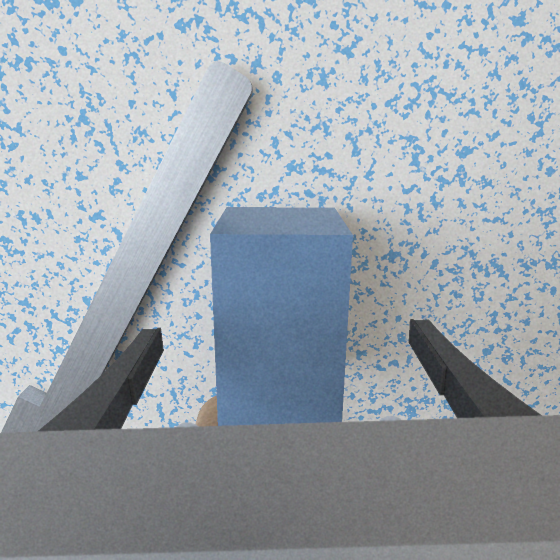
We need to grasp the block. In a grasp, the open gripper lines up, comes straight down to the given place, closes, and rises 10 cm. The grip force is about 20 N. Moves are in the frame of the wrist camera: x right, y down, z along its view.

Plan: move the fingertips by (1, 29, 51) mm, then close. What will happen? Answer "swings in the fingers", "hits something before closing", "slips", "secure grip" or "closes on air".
secure grip
